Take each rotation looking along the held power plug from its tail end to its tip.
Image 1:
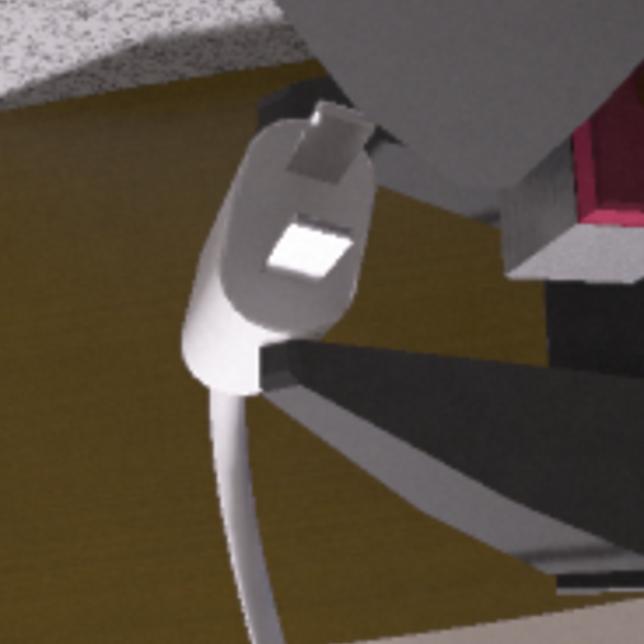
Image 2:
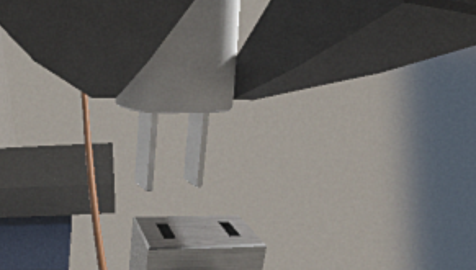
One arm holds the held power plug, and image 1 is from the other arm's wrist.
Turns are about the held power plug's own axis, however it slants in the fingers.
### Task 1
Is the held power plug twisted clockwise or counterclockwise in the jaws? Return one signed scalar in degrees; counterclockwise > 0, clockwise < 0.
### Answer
13
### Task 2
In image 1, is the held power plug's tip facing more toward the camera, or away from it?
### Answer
toward
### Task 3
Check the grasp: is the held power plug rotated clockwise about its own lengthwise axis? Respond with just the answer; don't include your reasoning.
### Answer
no
